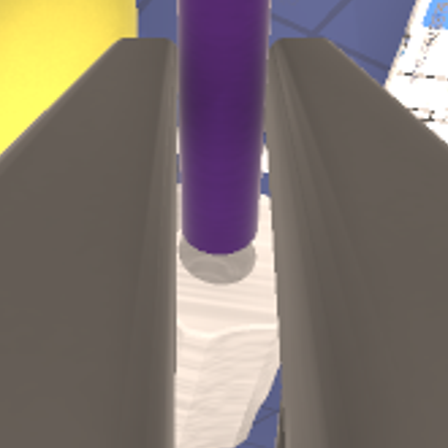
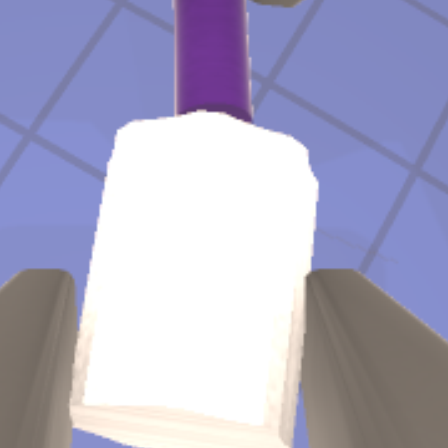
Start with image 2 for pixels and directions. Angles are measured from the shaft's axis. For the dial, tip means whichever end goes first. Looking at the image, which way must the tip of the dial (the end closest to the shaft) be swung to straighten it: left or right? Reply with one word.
left
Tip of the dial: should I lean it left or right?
Left.
